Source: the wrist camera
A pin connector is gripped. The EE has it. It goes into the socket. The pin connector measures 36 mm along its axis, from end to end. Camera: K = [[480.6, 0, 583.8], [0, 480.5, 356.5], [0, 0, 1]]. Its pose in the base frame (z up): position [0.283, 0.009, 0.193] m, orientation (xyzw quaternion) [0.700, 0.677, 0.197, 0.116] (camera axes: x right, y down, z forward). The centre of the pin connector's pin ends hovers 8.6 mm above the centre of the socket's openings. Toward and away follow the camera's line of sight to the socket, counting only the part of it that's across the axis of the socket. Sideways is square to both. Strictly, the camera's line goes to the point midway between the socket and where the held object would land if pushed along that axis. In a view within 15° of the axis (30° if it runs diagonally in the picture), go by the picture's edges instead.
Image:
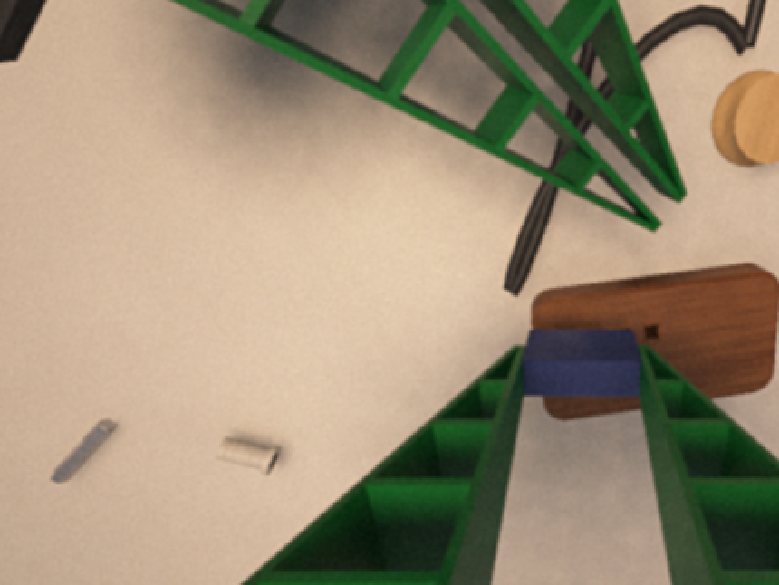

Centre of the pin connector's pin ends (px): (581,332)
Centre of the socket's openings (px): (623,336)
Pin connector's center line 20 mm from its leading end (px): (581,355)
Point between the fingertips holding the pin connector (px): (581,361)
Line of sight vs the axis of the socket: 26 degrees
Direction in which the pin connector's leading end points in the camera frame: [0.00, -0.45, 0.89]
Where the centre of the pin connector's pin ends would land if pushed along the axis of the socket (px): (579,324)
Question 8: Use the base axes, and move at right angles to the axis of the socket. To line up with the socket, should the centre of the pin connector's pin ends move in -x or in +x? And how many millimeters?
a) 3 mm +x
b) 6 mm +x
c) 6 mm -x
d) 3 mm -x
b
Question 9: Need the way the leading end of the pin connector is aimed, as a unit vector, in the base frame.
[-0.02, 0.11, -0.99]
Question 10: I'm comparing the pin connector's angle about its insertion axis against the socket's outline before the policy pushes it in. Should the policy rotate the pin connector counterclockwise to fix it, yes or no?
Yes.
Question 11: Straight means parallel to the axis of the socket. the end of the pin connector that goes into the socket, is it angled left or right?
right
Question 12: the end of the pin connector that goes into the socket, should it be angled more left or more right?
left
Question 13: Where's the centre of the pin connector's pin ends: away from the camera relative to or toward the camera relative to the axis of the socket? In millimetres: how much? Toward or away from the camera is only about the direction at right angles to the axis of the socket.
12 mm toward
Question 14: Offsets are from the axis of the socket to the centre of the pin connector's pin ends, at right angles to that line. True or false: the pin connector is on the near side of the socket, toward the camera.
True
